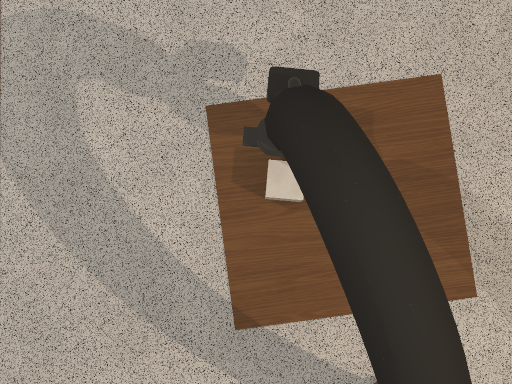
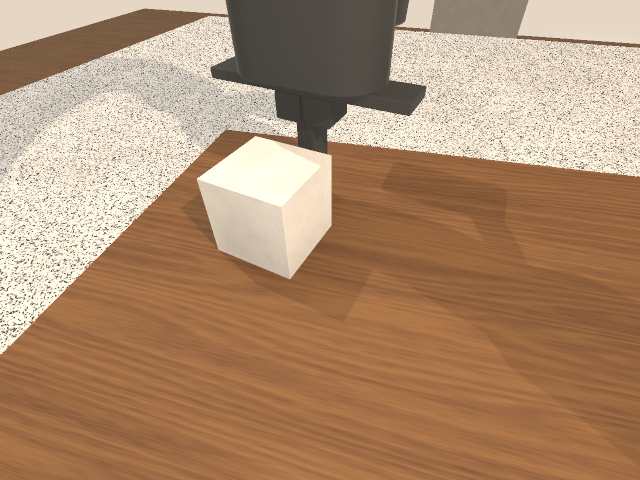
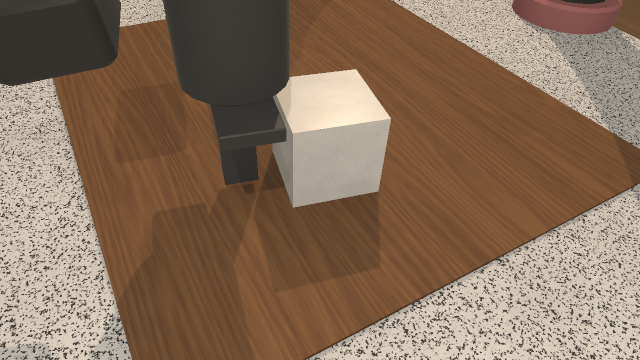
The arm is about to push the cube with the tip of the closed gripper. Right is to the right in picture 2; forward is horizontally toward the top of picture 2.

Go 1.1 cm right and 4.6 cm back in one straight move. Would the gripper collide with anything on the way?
Yes.
